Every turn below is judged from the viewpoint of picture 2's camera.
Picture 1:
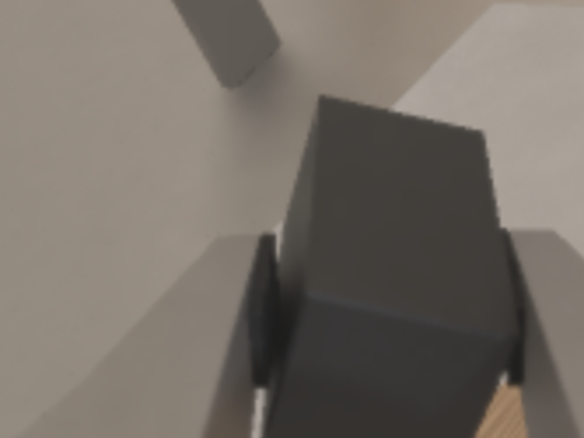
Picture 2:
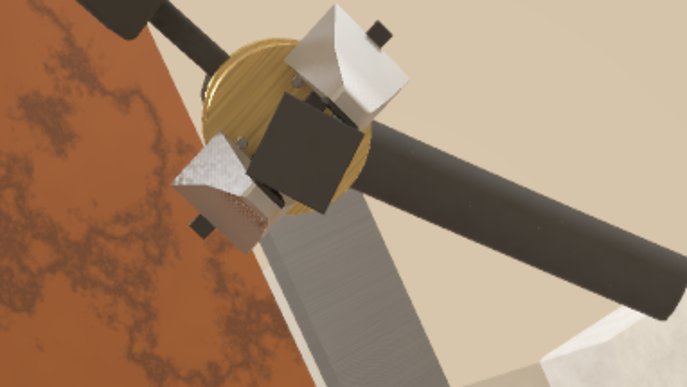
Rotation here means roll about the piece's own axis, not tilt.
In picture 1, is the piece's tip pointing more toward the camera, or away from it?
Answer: Away

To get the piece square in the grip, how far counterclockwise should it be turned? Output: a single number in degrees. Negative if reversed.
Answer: -16.6
